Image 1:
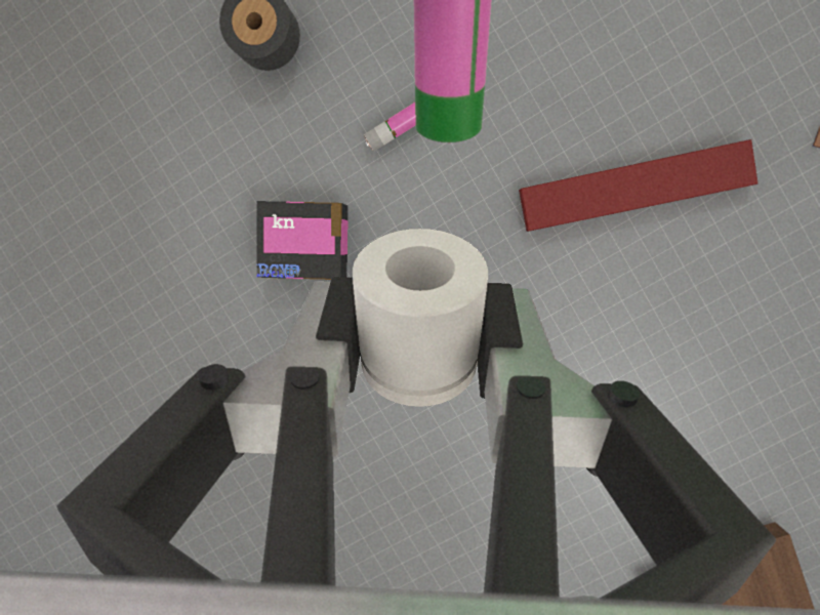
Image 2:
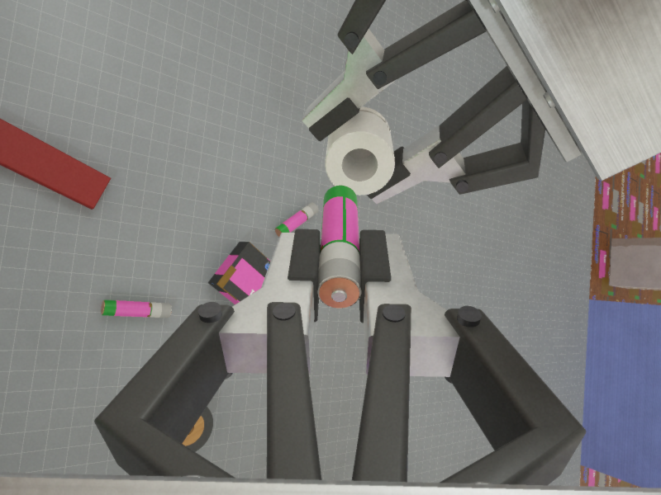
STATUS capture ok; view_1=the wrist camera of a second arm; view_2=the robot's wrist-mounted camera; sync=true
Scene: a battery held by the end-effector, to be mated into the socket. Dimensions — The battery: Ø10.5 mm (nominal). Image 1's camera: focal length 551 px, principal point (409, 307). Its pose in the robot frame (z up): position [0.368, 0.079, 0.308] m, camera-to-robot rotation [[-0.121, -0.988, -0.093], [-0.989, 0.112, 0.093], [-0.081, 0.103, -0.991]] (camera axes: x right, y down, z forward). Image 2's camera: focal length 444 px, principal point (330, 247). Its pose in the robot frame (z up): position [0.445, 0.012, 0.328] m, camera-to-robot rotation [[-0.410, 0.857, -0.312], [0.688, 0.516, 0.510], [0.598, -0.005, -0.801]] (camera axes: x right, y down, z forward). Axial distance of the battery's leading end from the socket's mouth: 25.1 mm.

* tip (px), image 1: (448, 128)
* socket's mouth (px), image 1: (420, 267)
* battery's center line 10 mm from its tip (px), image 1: (450, 64)
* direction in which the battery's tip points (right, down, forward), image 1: [0.02, 0.71, 0.71]
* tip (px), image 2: (340, 199)
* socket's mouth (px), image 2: (359, 165)
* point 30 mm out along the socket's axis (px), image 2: (359, 208)
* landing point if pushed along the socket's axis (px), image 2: (342, 164)
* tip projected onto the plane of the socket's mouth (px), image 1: (442, 252)
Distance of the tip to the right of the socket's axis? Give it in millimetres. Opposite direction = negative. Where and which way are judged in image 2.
-6.2
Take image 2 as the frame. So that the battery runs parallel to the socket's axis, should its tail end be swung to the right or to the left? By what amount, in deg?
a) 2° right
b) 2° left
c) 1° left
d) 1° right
b
